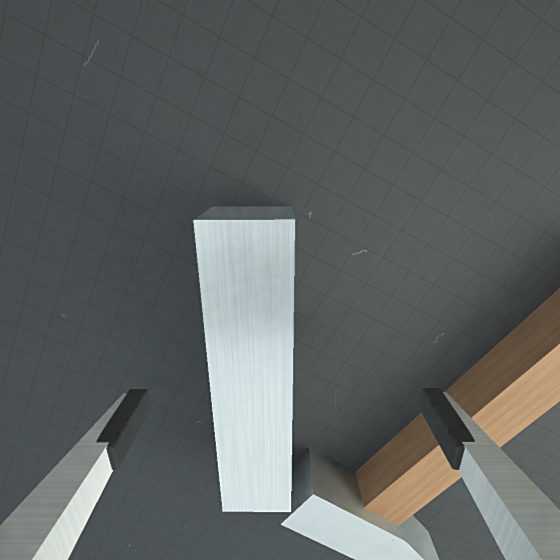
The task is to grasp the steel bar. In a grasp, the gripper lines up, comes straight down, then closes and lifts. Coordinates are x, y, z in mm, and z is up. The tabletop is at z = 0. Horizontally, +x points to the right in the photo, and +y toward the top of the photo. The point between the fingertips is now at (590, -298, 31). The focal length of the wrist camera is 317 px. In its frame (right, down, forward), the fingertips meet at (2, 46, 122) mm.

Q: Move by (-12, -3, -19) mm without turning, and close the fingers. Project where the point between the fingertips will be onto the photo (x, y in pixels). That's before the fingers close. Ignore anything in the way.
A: (257, 374)

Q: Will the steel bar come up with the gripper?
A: Yes

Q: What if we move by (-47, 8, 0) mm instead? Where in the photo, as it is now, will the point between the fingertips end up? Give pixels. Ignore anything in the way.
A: (160, 381)

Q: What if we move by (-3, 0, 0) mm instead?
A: (276, 397)

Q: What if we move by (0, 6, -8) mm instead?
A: (284, 371)

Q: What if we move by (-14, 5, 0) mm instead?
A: (247, 386)

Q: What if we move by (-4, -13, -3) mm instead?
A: (273, 417)

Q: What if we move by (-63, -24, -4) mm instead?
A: (136, 435)
